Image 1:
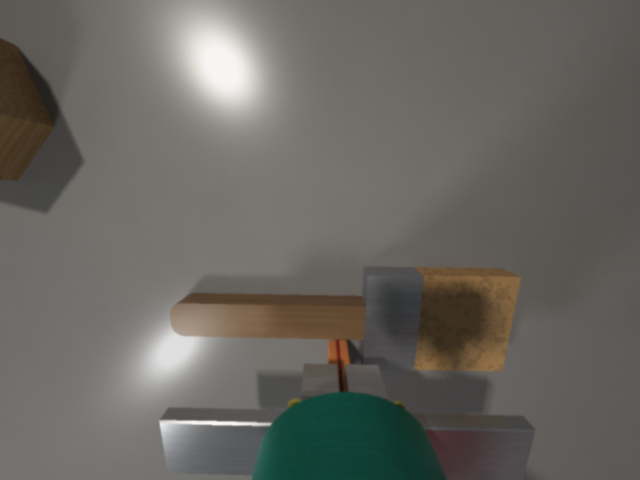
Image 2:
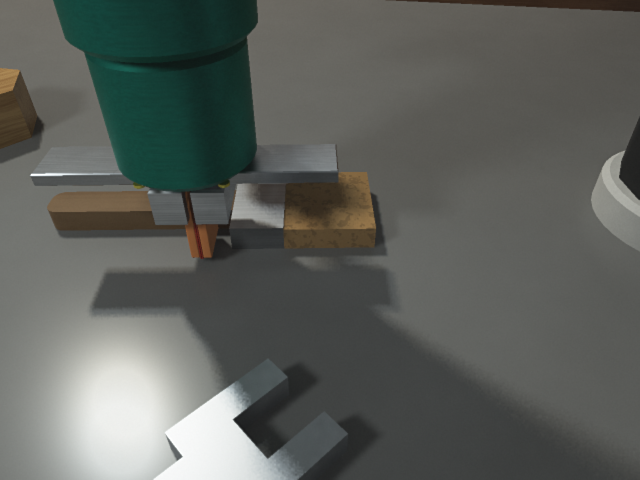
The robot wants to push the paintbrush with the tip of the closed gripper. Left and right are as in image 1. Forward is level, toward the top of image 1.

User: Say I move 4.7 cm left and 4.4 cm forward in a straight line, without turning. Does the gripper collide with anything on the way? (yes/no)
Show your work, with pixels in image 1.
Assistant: Path of the gripper's tip: (336, 357) to (246, 280)
Height above the table: 0.4 cm to 0.4 cm
After 0.9 cm, a finger hits the paintbrush at (316, 338).
Answer: yes
